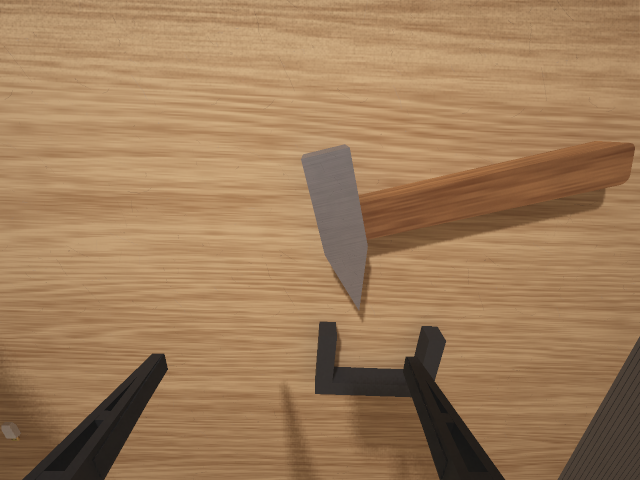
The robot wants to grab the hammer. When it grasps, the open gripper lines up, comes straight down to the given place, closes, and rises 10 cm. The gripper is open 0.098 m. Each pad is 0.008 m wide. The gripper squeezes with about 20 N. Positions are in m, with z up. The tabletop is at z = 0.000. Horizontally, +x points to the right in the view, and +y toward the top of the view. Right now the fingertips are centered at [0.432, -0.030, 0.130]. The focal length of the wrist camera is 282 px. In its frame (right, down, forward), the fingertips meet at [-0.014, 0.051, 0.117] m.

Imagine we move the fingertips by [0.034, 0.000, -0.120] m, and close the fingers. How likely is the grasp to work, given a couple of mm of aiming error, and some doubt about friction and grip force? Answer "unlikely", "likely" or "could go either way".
could go either way

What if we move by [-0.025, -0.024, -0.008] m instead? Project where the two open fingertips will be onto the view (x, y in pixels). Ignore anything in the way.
[132, 388] and [341, 390]

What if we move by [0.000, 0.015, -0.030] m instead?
[189, 290] and [390, 294]

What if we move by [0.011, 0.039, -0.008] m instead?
[184, 267] and [437, 272]

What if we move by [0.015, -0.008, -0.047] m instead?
[235, 308] and [404, 311]

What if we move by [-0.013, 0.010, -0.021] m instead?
[156, 310] and [365, 313]

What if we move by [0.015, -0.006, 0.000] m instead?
[206, 371] and [438, 374]

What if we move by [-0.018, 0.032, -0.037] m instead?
[154, 252] and [354, 256]

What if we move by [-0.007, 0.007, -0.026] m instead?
[174, 308] and [375, 312]
